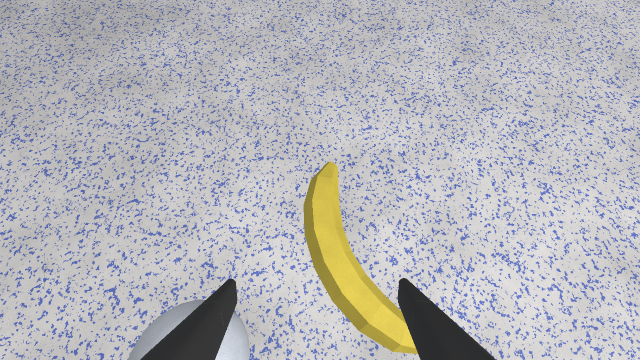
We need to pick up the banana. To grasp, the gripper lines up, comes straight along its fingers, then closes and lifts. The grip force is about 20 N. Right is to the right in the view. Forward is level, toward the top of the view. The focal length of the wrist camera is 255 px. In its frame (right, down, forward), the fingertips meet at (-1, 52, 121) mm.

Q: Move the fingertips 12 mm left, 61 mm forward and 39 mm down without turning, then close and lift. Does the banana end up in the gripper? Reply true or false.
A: false

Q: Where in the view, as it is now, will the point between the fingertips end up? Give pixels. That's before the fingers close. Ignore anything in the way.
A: (301, 199)

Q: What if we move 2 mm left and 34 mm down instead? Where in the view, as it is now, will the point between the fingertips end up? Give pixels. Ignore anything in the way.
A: (314, 292)

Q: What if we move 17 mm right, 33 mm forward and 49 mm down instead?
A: (342, 242)

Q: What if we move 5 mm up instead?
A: (317, 289)

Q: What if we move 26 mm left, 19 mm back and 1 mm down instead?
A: (259, 336)

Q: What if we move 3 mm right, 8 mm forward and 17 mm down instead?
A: (322, 275)

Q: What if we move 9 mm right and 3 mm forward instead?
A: (336, 282)

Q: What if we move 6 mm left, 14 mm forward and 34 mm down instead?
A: (307, 267)
